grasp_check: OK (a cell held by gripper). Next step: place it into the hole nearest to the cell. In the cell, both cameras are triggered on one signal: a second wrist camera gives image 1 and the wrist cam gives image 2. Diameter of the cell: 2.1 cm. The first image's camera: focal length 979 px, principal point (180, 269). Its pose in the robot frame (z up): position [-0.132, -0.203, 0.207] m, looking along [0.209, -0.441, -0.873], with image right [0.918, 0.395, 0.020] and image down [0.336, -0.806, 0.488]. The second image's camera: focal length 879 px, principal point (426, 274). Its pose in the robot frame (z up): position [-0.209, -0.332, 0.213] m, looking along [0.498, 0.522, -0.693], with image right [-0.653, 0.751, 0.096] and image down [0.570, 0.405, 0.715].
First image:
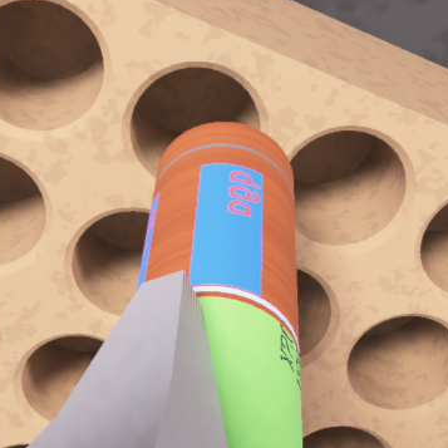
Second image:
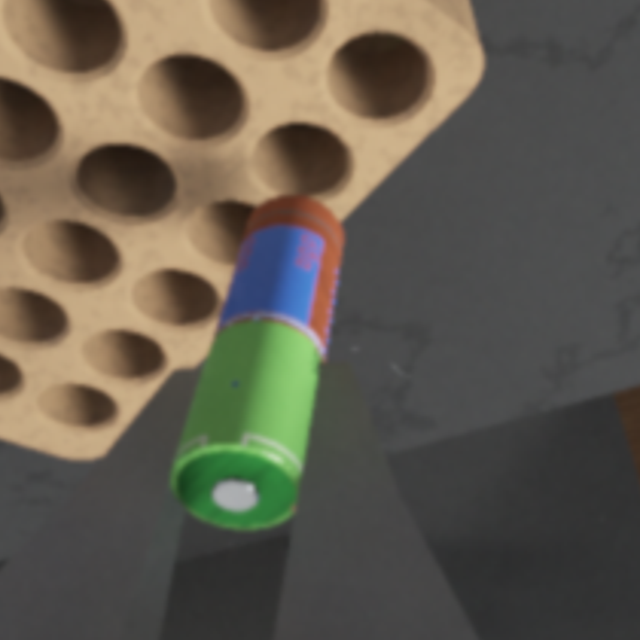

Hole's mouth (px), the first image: (195, 133)
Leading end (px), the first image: (224, 180)
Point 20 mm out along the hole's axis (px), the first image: (199, 181)
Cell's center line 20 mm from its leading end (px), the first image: (219, 259)
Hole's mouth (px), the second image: (300, 165)
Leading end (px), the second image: (295, 233)
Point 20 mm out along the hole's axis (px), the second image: (300, 222)
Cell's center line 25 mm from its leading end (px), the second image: (278, 306)
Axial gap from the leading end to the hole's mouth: 19 mm
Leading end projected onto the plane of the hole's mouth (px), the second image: (296, 177)
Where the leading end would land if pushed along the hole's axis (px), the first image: (218, 134)
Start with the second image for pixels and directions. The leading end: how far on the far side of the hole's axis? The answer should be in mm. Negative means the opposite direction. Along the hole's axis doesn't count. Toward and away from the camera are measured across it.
4
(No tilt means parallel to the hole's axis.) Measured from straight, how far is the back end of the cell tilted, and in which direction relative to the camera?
7°, toward the camera
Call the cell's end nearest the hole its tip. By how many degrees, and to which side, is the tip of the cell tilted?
7° to the right
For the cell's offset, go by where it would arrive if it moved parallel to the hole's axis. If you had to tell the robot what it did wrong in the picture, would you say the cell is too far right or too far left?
I'd say it's too far left.
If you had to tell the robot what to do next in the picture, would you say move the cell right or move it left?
I'd say move it right.
